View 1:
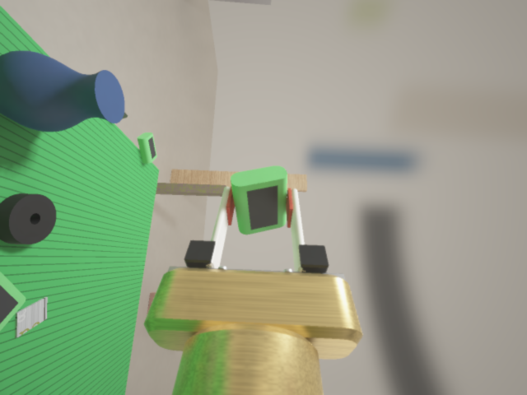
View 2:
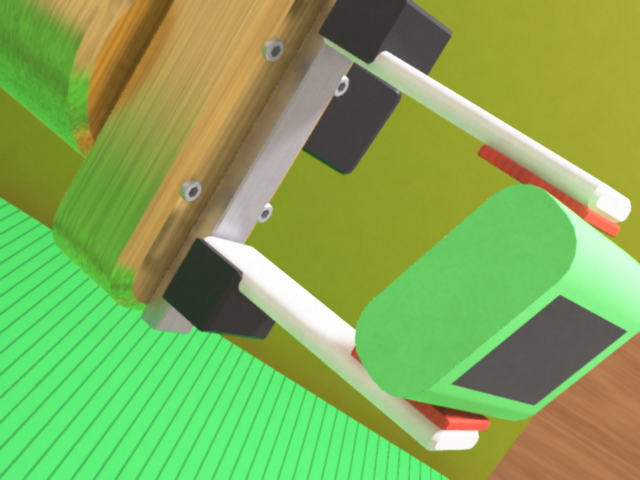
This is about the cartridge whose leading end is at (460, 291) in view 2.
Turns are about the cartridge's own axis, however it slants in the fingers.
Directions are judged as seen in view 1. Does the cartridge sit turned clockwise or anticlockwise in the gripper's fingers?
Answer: anticlockwise

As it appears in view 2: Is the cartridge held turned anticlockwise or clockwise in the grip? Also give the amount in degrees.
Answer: clockwise, 16 degrees

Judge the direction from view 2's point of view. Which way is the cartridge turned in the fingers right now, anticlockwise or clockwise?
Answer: clockwise
